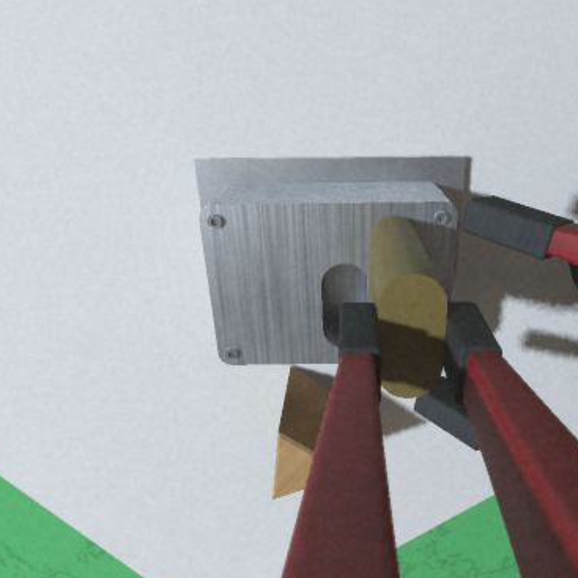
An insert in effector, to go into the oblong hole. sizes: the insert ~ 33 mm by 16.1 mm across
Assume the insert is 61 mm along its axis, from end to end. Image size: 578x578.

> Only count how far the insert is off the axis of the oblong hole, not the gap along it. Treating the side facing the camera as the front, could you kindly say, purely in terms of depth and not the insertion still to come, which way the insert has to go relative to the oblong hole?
Toward the back

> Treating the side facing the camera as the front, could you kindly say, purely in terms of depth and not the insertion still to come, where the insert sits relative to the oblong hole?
In front of it

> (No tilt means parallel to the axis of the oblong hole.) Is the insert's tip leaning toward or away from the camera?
It's leaning away from the camera.

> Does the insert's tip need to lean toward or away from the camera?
It needs to lean toward the camera.

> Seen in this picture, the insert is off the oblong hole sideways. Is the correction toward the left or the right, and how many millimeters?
Toward the left, 18.4 mm

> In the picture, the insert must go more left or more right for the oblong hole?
More left
